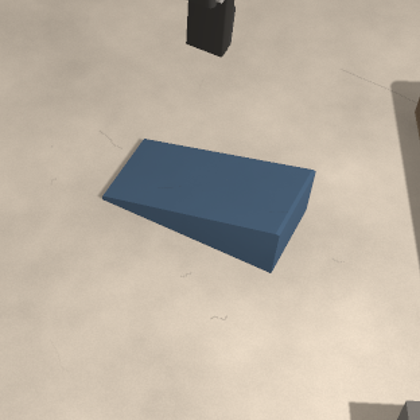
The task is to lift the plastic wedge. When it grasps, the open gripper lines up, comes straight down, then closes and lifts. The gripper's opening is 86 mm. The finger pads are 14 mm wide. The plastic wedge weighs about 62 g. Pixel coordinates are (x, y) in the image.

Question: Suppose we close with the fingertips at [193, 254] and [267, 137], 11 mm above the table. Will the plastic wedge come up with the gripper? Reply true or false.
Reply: true
